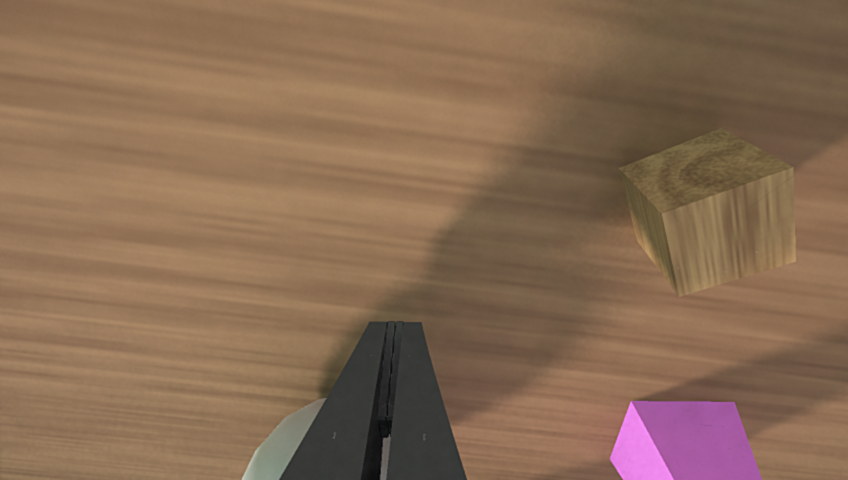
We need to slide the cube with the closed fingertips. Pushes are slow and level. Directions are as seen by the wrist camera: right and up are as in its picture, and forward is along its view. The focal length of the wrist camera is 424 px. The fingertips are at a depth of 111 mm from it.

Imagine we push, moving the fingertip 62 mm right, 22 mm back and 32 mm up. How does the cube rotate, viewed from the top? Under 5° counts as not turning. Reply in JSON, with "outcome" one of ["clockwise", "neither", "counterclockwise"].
{"outcome": "clockwise"}

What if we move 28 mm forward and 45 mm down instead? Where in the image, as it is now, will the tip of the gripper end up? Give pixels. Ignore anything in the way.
[402, 450]

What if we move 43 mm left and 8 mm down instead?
[233, 362]
